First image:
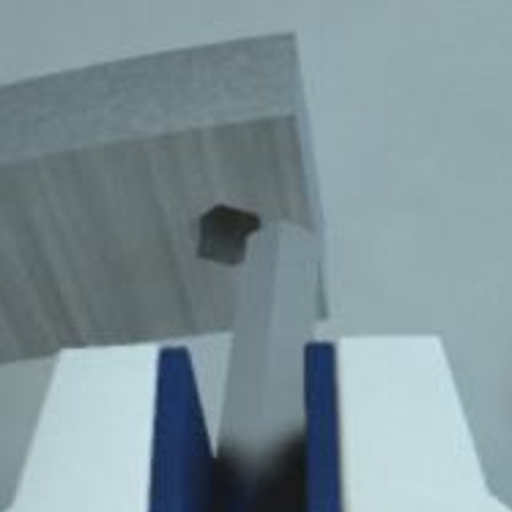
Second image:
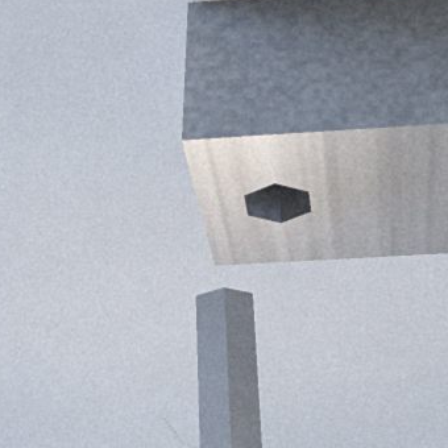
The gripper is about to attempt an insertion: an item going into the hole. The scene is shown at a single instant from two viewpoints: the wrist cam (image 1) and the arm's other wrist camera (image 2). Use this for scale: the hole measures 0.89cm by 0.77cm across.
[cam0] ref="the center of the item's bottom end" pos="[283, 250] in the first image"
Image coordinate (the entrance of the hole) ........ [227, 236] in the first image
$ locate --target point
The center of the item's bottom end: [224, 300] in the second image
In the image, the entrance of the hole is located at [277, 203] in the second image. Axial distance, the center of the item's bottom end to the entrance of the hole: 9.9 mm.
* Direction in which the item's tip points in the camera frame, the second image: [-0.05, -0.81, 0.59]
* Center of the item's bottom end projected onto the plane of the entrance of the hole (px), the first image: [283, 193]
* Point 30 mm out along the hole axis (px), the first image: [212, 444]
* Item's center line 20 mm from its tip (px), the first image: [270, 390]
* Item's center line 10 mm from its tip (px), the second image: [228, 383]
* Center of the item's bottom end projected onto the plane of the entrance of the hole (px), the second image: [225, 227]
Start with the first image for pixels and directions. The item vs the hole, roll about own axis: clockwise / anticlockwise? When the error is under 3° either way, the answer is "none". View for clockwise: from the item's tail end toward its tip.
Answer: Clockwise
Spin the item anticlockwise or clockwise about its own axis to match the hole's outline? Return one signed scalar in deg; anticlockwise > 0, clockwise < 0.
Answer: 6
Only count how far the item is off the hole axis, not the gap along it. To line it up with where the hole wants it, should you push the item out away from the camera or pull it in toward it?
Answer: Push out
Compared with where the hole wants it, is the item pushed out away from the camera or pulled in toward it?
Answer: Pulled in
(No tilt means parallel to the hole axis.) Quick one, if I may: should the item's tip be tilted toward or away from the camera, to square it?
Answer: Toward
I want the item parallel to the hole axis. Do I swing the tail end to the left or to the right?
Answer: Right
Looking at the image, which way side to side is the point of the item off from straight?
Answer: Right
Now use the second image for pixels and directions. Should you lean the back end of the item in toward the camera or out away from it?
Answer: toward
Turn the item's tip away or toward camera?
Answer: away
